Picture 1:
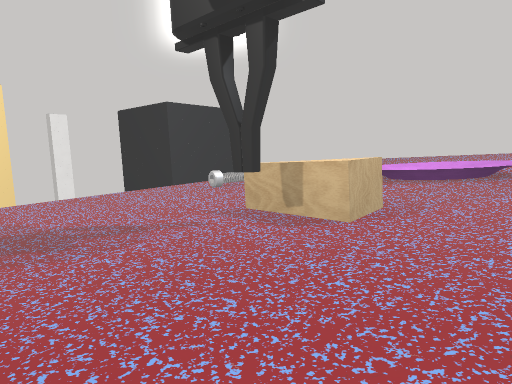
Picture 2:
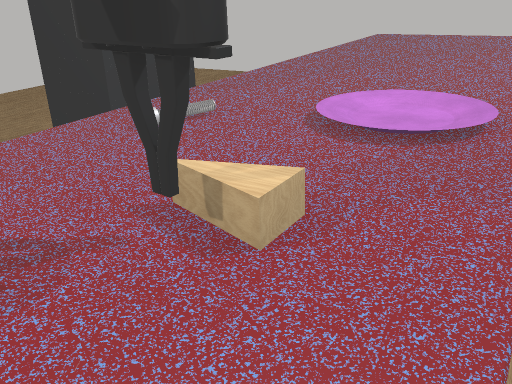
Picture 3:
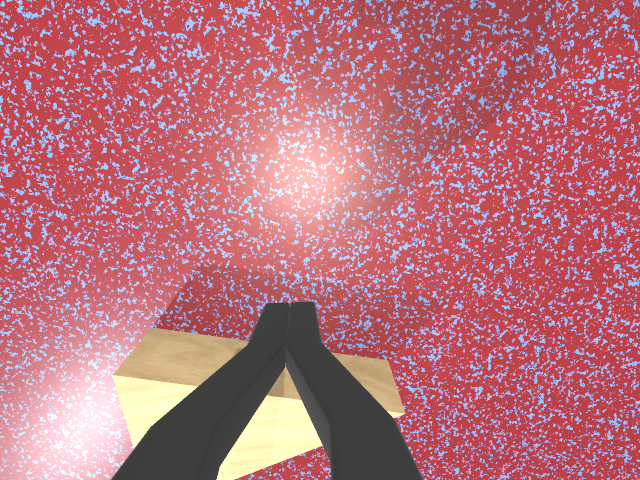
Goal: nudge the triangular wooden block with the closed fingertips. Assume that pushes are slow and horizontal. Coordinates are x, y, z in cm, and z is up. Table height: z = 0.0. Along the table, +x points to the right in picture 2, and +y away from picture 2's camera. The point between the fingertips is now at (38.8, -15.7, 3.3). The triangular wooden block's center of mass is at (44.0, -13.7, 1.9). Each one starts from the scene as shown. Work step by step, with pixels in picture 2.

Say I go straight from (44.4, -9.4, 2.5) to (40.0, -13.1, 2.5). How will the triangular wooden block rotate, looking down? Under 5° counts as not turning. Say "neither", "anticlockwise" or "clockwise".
Center of mass: (242, 197)
Path: (249, 168) to (189, 187)
Looking along the push, its line passes 3.0 cm right of the center of mass.
Pushing on the right turns it counterclockwise.
Answer: anticlockwise

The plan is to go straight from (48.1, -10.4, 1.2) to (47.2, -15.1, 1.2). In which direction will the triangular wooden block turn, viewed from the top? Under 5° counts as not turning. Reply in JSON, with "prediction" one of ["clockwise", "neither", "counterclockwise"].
Center of mass: (242, 197)
Path: (295, 186) to (287, 212)
Looking along the push, its line passes 3.4 cm left of the center of mass.
Pushing on the left turns it clockwise.
Answer: {"prediction": "clockwise"}

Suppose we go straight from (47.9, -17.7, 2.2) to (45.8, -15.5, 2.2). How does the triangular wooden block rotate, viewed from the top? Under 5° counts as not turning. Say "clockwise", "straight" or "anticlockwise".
Center of mass: (242, 197)
Path: (300, 215) to (267, 202)
The line of the push goes through the center of mass.
That leaves almost no lever to turn it.
Answer: straight
